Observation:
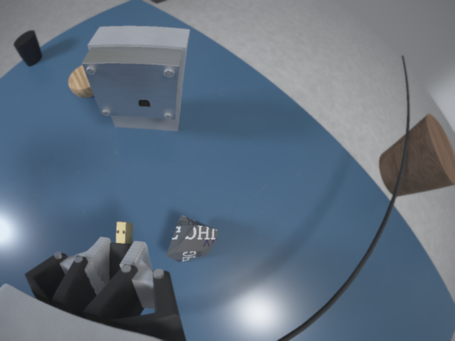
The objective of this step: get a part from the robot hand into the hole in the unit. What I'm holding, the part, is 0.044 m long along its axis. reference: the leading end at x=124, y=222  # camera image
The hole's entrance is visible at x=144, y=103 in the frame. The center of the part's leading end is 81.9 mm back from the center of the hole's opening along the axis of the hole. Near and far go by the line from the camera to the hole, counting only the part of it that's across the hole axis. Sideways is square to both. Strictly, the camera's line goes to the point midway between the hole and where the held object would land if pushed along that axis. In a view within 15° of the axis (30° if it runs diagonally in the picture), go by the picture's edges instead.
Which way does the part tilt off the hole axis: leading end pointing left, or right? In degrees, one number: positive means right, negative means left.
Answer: -1.1

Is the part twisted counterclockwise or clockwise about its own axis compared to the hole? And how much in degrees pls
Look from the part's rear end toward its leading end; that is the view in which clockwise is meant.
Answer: Unclear from this view: probably between 13.0 degrees clockwise and 22.0 degrees counterclockwise. I'd look again from closer, or from another side.

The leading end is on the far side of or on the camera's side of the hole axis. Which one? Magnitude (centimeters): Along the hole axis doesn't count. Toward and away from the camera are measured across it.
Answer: camera's side, 0.1 cm

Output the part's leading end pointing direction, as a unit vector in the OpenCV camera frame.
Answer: [-0.03, -0.94, 0.34]

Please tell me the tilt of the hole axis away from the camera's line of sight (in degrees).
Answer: 53.4 degrees

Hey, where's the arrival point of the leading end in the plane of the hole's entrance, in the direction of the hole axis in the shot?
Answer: x=143, y=102
